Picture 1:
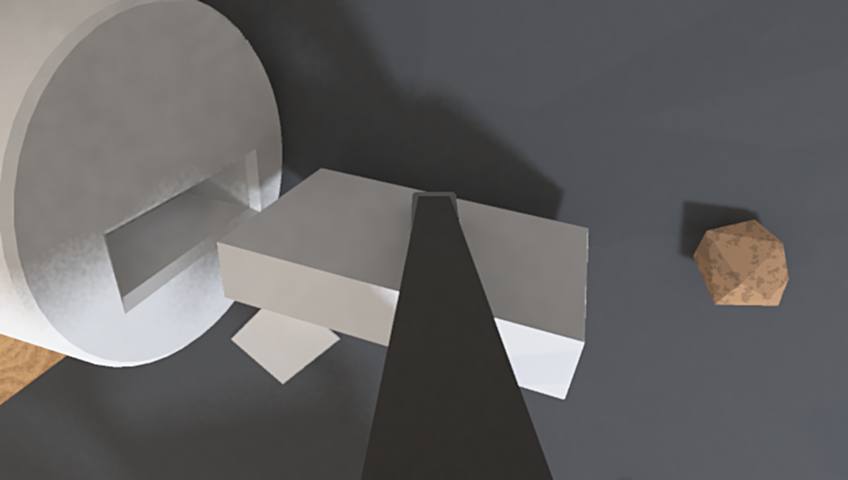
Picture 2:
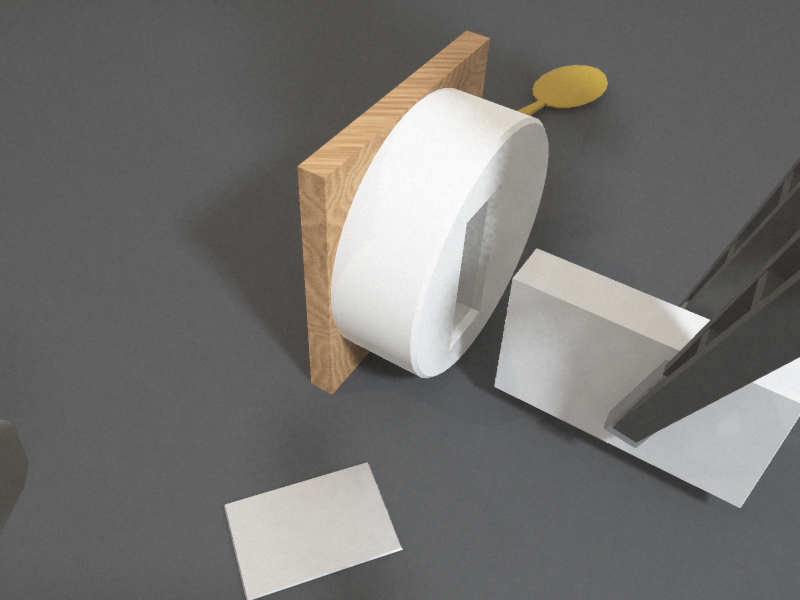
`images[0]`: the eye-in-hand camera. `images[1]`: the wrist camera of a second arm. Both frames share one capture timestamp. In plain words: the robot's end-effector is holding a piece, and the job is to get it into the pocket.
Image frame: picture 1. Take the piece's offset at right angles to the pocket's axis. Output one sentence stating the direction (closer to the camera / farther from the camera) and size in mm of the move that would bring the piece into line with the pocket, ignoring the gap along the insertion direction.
Move it 8.4 mm closer to the camera.

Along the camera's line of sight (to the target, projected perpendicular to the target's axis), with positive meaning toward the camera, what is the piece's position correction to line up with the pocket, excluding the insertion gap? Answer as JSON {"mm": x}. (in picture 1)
{"mm": 8.4}

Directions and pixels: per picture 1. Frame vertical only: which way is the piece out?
Toward the top

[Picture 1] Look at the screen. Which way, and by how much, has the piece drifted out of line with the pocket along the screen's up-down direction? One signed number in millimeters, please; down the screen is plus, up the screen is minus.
-3.2 mm

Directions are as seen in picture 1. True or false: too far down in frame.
False
